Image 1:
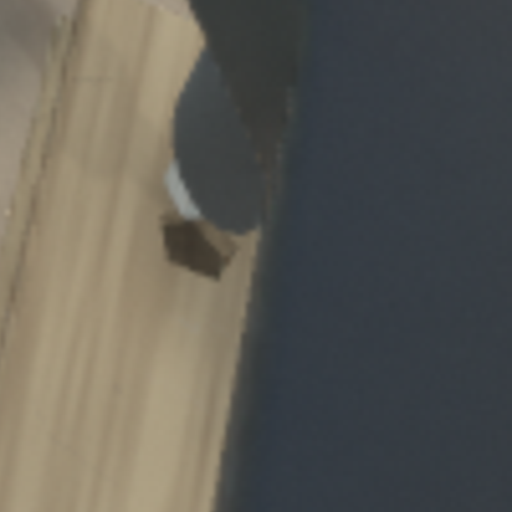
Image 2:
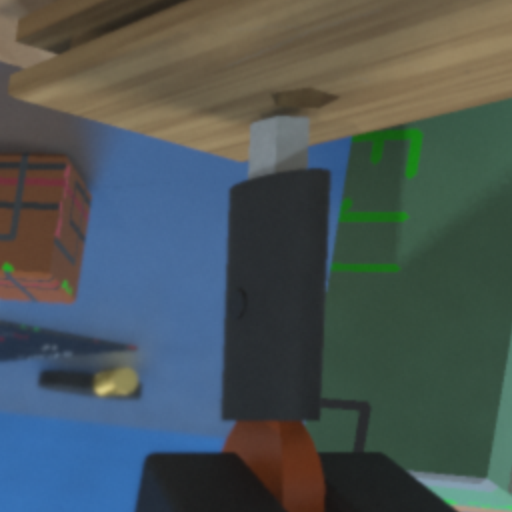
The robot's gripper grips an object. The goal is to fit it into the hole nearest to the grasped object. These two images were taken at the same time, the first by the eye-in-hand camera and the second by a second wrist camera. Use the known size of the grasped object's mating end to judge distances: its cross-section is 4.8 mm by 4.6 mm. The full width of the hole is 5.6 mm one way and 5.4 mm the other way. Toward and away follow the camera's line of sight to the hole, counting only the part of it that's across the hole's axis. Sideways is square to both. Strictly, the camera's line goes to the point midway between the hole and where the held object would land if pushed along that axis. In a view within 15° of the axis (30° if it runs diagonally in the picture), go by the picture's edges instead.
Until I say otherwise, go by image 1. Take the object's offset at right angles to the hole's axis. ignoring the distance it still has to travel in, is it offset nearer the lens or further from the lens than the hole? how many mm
further from the lens, 2.4 mm
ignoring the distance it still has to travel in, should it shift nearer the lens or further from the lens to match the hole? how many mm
nearer the lens, 2.4 mm
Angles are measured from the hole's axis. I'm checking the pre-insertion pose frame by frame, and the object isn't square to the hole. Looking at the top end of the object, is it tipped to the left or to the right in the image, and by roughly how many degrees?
To the left, about 7°
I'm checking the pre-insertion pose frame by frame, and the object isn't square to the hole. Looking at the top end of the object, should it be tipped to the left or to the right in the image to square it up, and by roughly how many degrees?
To the right, about 7°
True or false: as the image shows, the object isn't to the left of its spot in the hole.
False
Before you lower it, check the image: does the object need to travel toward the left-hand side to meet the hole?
No
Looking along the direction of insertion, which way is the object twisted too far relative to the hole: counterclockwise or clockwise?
counterclockwise
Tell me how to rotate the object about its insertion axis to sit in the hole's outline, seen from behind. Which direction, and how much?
Clockwise, 15 degrees
